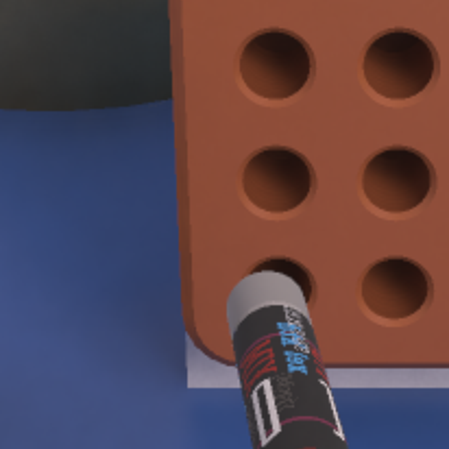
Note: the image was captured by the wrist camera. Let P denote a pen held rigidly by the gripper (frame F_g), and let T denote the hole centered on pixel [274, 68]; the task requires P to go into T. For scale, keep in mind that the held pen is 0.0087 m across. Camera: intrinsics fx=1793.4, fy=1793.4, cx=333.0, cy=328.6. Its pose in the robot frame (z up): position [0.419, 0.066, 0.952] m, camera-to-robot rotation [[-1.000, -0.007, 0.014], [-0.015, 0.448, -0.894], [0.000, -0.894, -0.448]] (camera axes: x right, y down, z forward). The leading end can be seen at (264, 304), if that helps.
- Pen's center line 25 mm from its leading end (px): (290, 407)
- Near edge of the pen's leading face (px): (267, 276)
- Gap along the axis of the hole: 53.8 mm
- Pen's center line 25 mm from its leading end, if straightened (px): (256, 416)
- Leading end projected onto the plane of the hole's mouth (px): (278, 132)
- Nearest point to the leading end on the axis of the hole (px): (260, 226)

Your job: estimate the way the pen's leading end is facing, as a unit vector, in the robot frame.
[0.15, -0.99, -0.03]

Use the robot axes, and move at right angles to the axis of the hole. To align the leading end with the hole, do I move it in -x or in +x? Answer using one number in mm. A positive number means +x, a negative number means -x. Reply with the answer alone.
0.4

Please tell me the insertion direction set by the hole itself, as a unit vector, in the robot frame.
[0.02, -1.00, 0.00]

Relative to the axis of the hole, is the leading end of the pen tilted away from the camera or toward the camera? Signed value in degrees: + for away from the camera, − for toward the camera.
3

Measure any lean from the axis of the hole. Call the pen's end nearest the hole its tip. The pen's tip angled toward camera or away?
away

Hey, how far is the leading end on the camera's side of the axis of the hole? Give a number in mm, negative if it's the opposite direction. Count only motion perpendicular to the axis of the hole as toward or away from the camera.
-9.2

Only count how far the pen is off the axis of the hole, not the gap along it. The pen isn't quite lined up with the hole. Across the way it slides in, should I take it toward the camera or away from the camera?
toward

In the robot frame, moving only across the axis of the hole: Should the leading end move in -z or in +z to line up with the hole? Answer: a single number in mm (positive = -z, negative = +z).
-9.2
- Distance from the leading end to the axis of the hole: 9.3 mm
